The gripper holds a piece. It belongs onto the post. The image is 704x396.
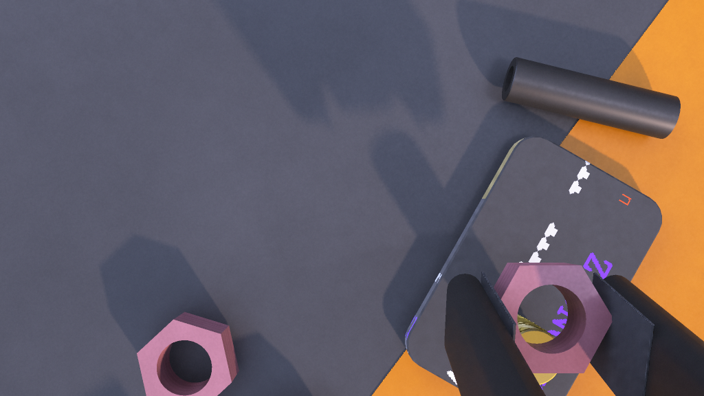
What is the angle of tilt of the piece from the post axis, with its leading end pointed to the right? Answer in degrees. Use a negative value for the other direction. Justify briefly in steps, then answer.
Leading end at x=536, y=311
10 mm back along its center line: x=547, y=317
If it were straight, that would be at x=548, y=318
The difference has a component of 1.3 px to the left
At about 4.05 px/mm, that's 1.3 / 4.05 = 0.3 mm
Its rear end leans asin(0.3 / 10) = 2° that way, so its leading end points to the right
So: 2

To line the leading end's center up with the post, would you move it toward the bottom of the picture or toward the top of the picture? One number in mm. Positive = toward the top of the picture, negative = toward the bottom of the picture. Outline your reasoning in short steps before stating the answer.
Leading end at x=536, y=311, post at x=534, y=357
Gap along the axis ≈ 6.3 mm
Pushed straight on, it lands at x=529, y=307
Its miss has a component of 49.7 px toward the top of the picture
Scale that way ≈ 3.69 px/mm
Offset = 49.7 / 3.69 = 13.5 mm
So: -13.5

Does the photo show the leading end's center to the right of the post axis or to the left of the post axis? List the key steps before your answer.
Leading end at x=536, y=311, post at x=534, y=357
Gap along the axis ≈ 6.3 mm
Pushed straight on, it lands at x=529, y=307
Its miss has a component of 5.0 px to the left
Scale that way ≈ 3.67 px/mm
Offset = 5.0 / 3.67 = 1.4 mm
So: Left

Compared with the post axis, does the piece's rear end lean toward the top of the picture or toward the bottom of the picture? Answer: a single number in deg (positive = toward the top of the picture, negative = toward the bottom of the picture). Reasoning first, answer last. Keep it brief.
Leading end at x=536, y=311
10 mm back along its center line: x=547, y=317
If it were straight, that would be at x=548, y=318
The difference has a component of 1.7 px toward the top of the picture
At about 4.08 px/mm, that's 1.7 / 4.08 = 0.4 mm
Its rear end leans asin(0.4 / 10) = 2° that way, so its leading end points toward the bottom of the picture
So: 2
